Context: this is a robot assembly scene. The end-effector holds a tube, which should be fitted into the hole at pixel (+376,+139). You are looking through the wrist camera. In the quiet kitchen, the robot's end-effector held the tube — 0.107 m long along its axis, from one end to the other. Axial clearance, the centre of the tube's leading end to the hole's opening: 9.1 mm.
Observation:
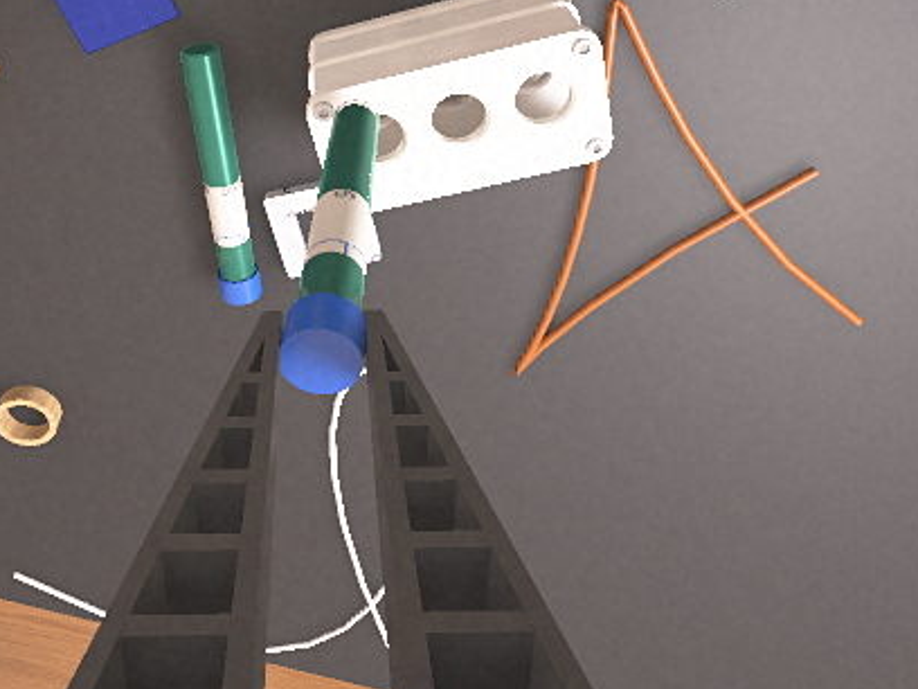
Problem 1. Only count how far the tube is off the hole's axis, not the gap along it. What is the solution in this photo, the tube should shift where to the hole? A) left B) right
B
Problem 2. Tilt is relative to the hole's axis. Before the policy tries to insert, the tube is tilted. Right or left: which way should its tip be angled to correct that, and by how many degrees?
Left, 6 degrees
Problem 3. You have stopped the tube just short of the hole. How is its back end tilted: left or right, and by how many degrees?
Left, 6°
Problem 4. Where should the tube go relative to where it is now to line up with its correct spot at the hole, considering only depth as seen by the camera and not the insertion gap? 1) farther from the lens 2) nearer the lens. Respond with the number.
1
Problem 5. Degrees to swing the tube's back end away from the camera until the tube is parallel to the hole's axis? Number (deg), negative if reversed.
1
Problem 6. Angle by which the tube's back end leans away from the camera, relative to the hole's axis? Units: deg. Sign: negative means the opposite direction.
-1
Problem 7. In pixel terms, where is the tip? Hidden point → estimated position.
(356, 119)
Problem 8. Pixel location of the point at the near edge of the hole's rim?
(374, 115)
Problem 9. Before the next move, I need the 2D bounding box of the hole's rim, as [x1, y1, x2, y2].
[349, 115, 404, 164]
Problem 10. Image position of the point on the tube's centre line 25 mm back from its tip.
(350, 159)
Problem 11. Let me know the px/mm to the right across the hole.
3.2
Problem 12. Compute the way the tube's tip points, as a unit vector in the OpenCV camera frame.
[0.10, -0.49, 0.87]
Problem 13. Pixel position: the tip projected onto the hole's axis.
(378, 153)
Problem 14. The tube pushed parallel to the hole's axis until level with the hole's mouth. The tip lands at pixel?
(355, 106)
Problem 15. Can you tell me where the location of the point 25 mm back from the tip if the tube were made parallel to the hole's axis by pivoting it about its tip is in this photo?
(359, 159)
